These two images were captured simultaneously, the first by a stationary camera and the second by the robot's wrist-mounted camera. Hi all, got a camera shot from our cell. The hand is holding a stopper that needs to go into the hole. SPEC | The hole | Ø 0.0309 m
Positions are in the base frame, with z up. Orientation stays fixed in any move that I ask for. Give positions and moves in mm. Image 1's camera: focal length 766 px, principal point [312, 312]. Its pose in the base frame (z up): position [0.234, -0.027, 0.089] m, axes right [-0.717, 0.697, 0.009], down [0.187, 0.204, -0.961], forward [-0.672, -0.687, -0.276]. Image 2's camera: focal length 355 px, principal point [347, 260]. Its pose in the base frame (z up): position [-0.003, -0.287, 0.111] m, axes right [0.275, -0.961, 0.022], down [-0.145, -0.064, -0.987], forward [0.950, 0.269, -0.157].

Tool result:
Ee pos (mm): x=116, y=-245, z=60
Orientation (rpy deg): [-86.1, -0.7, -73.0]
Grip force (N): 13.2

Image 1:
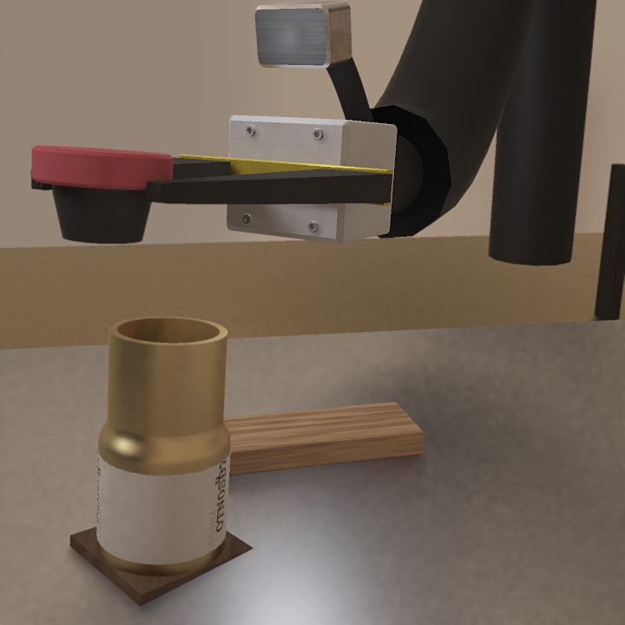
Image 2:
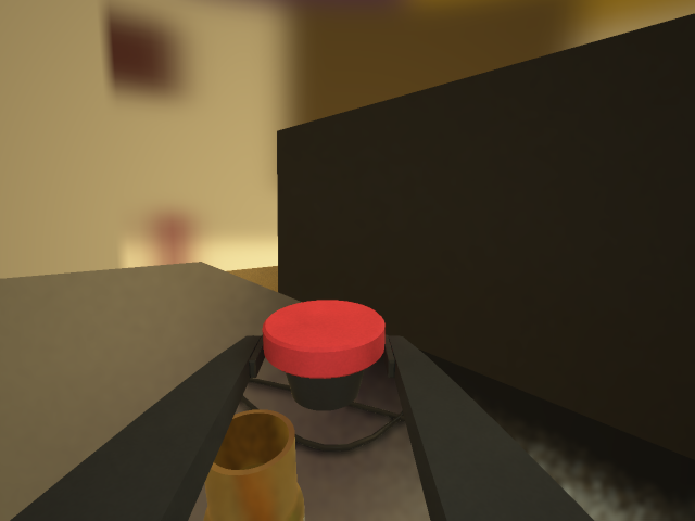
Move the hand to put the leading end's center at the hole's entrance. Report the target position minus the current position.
x=-3, y=30, z=-24
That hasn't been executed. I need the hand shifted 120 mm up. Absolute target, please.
x=116, y=-245, z=180
